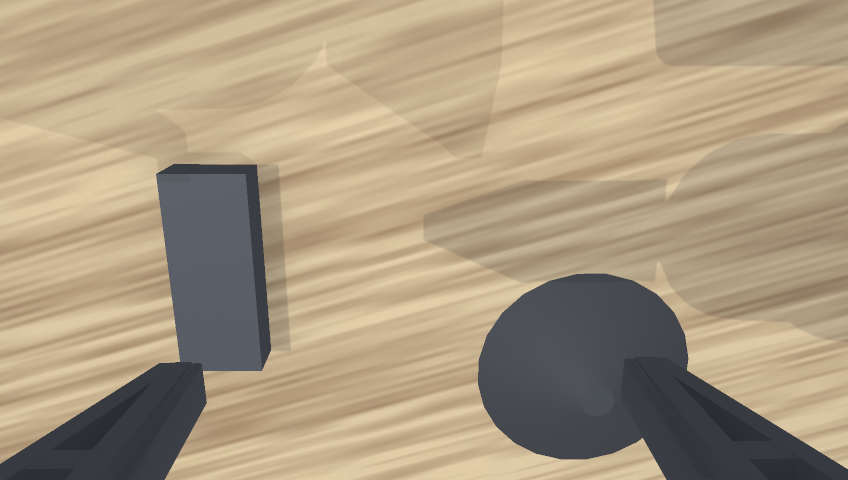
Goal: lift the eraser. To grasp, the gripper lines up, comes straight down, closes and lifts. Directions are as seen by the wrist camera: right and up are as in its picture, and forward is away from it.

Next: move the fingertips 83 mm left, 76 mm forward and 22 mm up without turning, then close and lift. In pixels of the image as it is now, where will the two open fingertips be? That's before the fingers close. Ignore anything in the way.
[3, 243] and [243, 241]

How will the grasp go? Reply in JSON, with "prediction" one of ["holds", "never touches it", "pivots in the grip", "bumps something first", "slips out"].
{"prediction": "bumps something first"}

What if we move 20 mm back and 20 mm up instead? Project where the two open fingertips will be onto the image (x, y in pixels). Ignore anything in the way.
[152, 261] and [668, 257]

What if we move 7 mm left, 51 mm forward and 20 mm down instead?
[249, 419] and [528, 415]

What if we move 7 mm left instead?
[160, 382] and [575, 377]

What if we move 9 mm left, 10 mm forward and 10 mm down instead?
[171, 429] and [552, 425]

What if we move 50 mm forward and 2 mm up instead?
[277, 325] and [556, 322]
